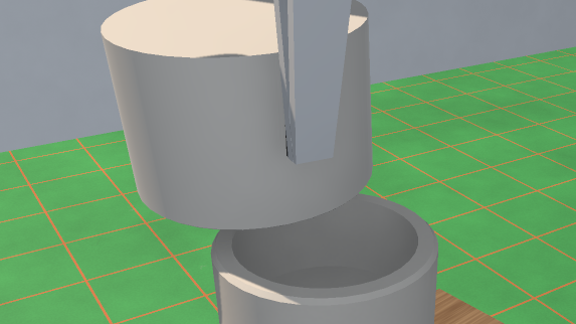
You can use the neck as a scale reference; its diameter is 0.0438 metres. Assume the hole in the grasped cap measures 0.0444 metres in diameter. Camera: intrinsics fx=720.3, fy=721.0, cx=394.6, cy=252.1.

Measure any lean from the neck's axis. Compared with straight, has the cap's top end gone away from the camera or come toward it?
Toward
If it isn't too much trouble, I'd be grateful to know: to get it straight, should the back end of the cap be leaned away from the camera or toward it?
Away
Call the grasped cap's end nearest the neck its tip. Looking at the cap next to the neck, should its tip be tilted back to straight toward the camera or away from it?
Its tip should be tilted back toward the camera.
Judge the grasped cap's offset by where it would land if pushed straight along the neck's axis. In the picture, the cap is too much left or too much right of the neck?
Too much left
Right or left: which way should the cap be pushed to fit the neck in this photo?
It should be pushed to the right.
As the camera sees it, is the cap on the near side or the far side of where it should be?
the far side
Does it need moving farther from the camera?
No.
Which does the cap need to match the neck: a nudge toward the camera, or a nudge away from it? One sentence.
It needs a nudge toward the camera.
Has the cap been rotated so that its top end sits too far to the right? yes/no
no
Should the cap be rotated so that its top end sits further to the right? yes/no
yes
